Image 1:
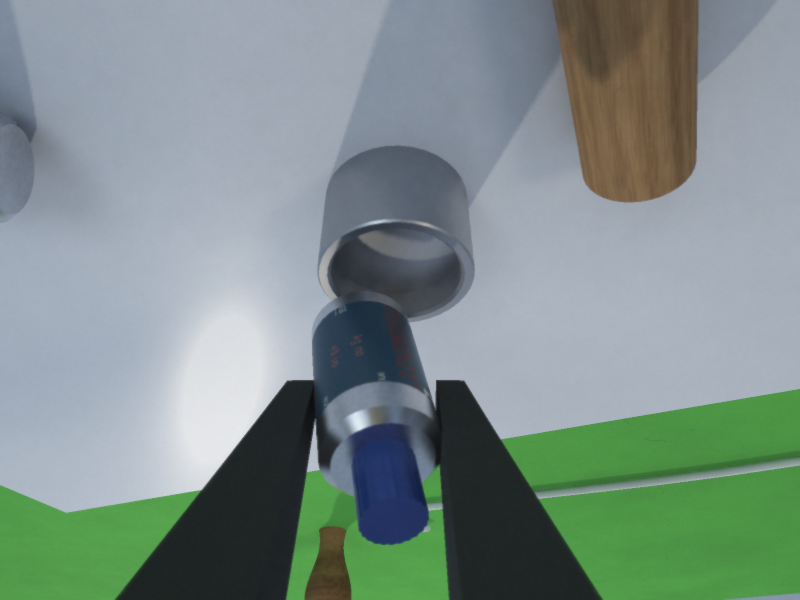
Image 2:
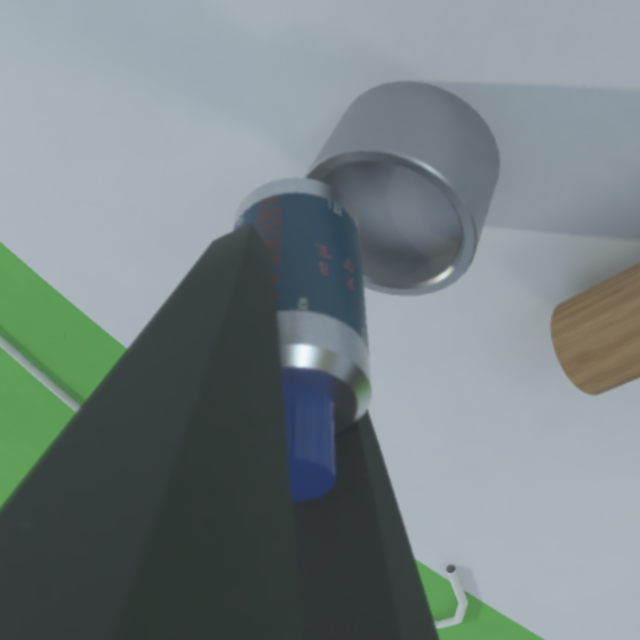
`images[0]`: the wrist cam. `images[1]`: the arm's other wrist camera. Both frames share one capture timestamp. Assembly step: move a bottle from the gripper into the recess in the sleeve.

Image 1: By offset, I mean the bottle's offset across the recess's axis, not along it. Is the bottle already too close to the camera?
No

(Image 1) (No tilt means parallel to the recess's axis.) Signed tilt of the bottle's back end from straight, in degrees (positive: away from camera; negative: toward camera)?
-20°

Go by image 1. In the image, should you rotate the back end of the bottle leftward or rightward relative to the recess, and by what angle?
Leftward, 8°

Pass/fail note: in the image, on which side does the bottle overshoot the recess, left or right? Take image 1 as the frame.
Left

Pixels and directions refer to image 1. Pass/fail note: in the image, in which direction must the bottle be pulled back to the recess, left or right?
Right

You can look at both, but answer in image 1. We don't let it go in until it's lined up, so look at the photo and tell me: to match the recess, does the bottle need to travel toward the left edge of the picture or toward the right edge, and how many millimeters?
Toward the right edge, 8 mm
